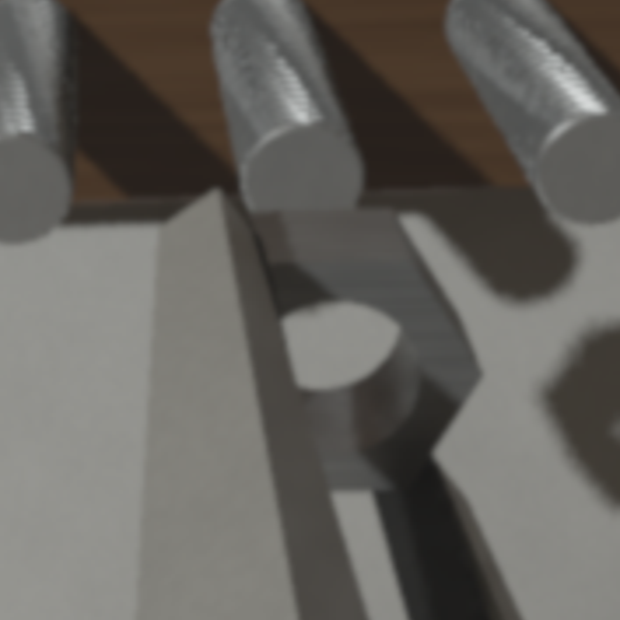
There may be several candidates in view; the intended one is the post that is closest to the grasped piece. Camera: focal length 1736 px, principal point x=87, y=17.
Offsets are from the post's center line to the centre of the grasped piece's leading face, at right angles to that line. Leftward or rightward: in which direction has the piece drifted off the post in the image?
Leftward
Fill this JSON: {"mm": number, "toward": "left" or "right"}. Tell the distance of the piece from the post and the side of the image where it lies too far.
{"mm": 1.3, "toward": "left"}
